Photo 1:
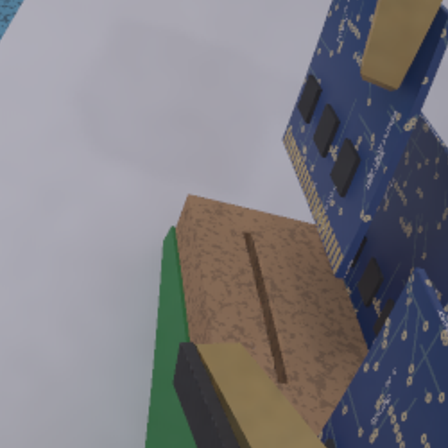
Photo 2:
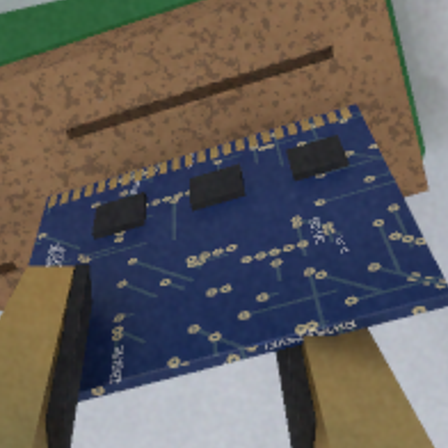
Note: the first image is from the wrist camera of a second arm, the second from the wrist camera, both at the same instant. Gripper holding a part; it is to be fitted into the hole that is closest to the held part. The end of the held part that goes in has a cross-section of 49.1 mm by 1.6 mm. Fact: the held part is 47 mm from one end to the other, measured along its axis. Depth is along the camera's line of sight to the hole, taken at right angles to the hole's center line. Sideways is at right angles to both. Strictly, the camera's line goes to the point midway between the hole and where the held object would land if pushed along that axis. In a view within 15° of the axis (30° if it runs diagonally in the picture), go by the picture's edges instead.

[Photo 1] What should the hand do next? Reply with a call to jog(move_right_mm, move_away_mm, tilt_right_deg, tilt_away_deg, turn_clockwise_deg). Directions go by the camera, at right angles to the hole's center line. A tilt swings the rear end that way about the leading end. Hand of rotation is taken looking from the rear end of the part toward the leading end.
jog(-0.2, 0.2, 0, 0, 0)
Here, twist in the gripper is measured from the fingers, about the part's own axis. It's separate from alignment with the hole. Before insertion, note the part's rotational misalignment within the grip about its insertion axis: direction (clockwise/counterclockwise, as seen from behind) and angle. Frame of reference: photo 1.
Counterclockwise, 18°
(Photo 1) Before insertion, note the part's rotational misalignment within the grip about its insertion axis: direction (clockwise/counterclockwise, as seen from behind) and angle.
Counterclockwise, 18°
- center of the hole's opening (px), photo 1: [265, 298]
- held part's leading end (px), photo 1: [309, 201]
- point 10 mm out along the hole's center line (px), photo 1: [283, 258]
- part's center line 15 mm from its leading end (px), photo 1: [338, 132]
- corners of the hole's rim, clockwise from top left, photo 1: [243, 230], [252, 232], [289, 383], [279, 381]
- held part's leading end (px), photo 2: [199, 155]
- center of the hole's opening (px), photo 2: [196, 95]
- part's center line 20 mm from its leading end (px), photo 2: [202, 223]
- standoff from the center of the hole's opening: 24 mm
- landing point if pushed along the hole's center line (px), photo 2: [195, 96]
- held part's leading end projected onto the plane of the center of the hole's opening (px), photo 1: [265, 299]
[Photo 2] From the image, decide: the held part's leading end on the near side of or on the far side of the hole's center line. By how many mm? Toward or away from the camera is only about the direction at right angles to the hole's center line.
0 mm
